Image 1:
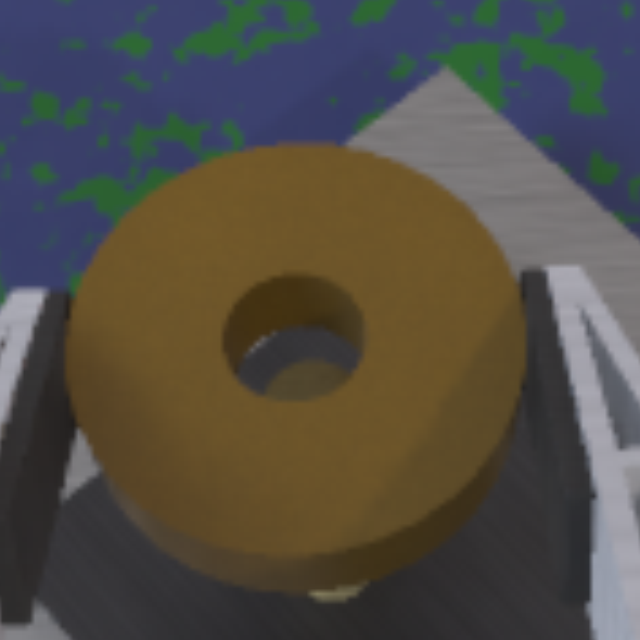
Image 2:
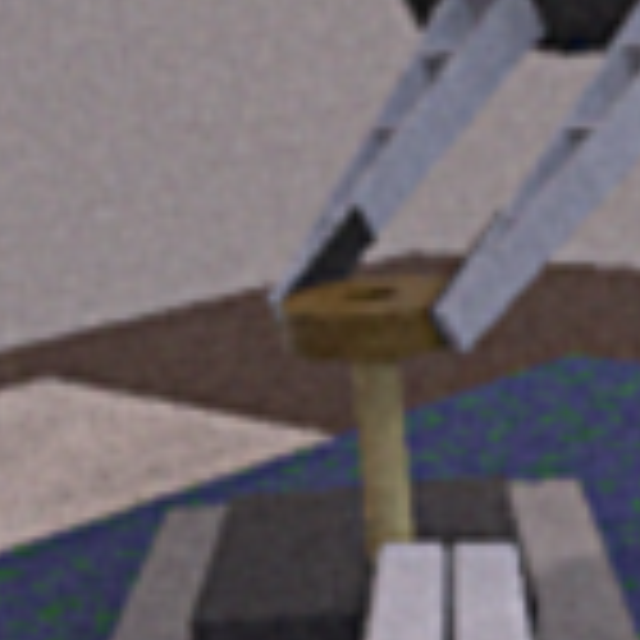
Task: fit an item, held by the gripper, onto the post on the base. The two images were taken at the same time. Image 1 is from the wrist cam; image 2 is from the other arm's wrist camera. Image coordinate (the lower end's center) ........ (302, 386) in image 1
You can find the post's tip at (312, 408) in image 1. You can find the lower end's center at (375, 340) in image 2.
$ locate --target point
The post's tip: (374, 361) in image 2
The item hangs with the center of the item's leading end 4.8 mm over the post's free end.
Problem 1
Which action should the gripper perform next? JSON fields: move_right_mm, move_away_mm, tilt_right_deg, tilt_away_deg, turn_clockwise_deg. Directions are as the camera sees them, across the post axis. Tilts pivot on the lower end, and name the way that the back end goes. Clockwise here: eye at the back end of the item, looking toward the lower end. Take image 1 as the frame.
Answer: {"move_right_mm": 0.7, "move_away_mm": -0.2, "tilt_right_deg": 0, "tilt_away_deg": -1, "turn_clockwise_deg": 0}
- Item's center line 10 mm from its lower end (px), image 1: (294, 336)
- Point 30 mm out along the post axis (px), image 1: (291, 251)
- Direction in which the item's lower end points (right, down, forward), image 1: [0.05, 0.42, 0.91]
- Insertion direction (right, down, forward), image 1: [0.05, 0.40, 0.91]
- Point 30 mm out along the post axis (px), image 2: (363, 224)
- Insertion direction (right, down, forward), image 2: [0.07, 0.97, 0.23]
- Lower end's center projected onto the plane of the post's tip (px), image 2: (377, 361)
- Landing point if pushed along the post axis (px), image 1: (305, 407)
